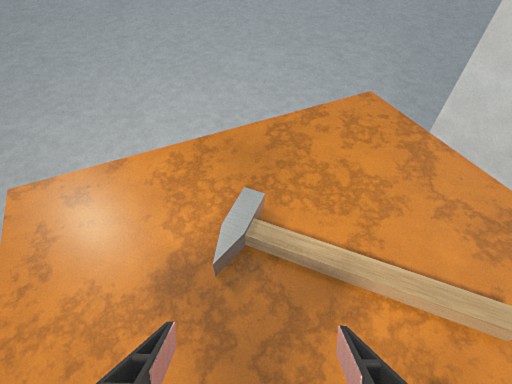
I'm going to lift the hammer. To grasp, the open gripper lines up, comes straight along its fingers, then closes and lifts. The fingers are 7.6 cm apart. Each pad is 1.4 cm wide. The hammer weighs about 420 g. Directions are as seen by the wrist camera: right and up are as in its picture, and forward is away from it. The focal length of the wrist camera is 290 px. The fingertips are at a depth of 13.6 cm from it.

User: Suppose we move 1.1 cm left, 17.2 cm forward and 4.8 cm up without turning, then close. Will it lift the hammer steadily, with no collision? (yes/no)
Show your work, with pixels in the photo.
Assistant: Open fingertips: (210, 210) and (281, 212)
Their height above the table: 1.7 cm
Way in: clear.
The fingers overlap it by 2.1 cm from their tips.
Width at the pads: 4.1 cm
Once gripped, the pads press on it about 25° from head-on.
Weight: about 420 g
Center of mass: (256, 230)
That's more twist than the pads can resist.
Answer: no

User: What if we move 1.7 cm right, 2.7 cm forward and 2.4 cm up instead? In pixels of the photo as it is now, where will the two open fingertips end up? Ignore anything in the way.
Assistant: (219, 270) and (354, 273)

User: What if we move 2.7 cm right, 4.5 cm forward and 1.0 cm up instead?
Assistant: (238, 283) and (360, 286)

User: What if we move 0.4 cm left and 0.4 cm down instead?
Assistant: (168, 344) and (329, 348)

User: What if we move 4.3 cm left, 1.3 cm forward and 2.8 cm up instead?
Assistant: (99, 268) and (245, 271)
